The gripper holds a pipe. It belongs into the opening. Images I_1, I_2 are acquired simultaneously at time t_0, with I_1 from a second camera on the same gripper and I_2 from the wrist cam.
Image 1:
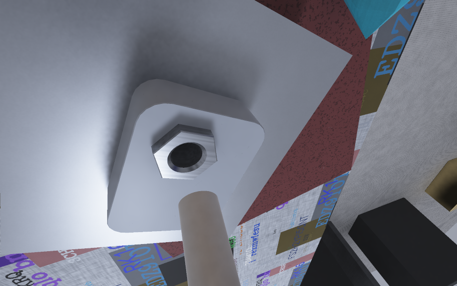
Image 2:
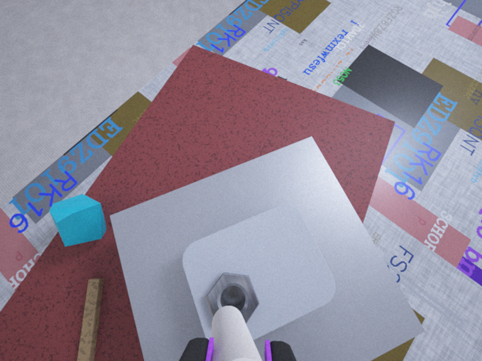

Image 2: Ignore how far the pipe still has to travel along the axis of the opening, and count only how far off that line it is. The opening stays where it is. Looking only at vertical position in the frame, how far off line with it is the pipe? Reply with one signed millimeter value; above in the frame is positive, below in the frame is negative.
-4.0 mm
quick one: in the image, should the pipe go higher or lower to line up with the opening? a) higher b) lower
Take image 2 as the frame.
a
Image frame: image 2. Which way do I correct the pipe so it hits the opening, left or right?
right
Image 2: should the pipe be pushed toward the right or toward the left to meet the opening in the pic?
toward the right
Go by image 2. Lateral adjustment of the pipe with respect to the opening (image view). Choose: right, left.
Right
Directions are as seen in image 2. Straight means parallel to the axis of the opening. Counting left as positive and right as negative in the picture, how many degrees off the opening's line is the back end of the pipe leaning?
-7.1°
